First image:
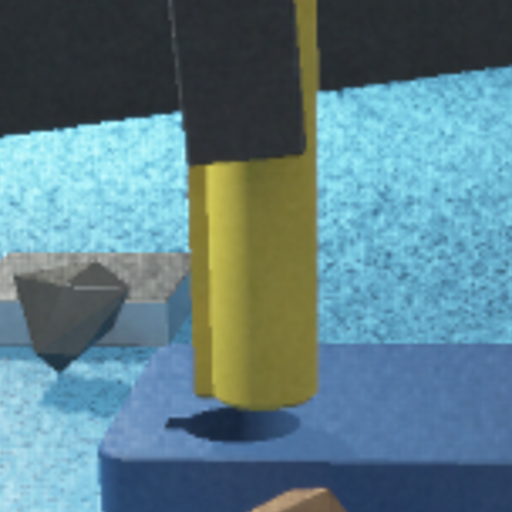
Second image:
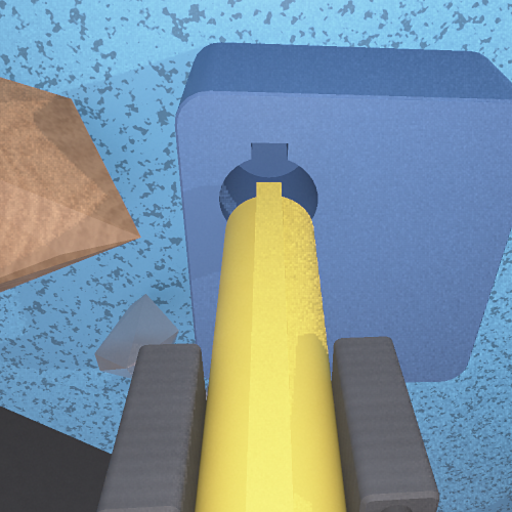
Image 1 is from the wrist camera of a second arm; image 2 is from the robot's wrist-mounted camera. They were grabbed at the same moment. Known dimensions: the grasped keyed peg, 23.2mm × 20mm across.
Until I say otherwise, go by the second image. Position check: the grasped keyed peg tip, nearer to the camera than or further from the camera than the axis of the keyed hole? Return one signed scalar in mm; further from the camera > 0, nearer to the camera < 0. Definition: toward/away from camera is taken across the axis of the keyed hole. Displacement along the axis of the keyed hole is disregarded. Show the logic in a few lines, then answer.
The second image: tip at (269,230), keyed hole at (268,201)
The first image: tip at (265,396), keyed hole at (241,423)
Let g be the gap along the axis, d the offset away from the second image's camera, and s the offset to the right in the second image
s ≈ 0.2 mm
In the second image it looks 6.7 mm out along the axis: 0.52 g + 0.85 d = 6.7
In the first image it looks 5.0 mm out along the axis: 0.95 g - 0.03 d + 0.3 s = 5.0
Solving: g = 5.3 mm, d = 4.6 mm
=> 4.6
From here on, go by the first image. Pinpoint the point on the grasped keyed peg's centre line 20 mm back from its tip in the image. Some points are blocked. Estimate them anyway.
(263,292)
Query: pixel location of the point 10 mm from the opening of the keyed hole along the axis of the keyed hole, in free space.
(240,373)
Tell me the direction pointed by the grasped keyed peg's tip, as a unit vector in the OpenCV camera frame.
[0.03, 0.91, 0.41]
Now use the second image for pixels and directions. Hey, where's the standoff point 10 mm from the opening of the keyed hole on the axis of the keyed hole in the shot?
(268,225)
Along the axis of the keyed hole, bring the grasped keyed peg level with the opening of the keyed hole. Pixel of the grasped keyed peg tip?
(269,217)
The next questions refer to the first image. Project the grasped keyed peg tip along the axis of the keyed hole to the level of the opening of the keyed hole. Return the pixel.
(265,423)
